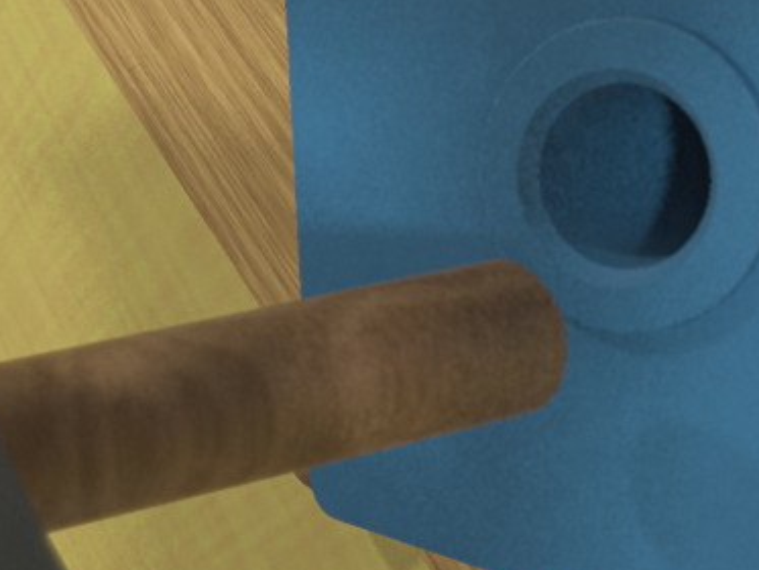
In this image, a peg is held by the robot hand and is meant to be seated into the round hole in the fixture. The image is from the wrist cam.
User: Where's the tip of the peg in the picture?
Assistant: (518, 334)

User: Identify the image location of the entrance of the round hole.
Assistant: (610, 180)

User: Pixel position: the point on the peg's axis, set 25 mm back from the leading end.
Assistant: (322, 379)

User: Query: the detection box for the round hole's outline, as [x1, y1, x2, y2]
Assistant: [529, 85, 700, 272]

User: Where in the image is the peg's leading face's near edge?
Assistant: (564, 323)

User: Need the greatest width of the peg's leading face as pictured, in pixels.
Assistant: 125

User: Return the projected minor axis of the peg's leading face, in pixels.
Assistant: 90

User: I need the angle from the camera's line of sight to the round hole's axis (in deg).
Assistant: 37

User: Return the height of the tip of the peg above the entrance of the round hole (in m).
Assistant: 0.009

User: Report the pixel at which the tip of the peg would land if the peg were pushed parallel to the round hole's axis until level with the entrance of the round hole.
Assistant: (571, 317)

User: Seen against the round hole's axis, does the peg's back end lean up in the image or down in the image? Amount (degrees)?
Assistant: 4 degrees up

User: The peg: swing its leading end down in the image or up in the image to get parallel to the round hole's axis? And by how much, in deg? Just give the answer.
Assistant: 4 degrees up

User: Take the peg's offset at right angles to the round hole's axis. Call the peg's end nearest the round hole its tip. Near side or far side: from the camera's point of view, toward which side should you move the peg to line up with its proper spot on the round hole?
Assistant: Near side

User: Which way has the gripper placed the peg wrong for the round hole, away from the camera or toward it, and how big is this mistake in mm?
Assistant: Away from the camera, 9 mm.

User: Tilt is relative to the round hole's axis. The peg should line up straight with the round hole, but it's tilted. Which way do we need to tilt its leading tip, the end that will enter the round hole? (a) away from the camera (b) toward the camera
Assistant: a

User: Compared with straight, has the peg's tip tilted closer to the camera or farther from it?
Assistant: Closer to the camera.
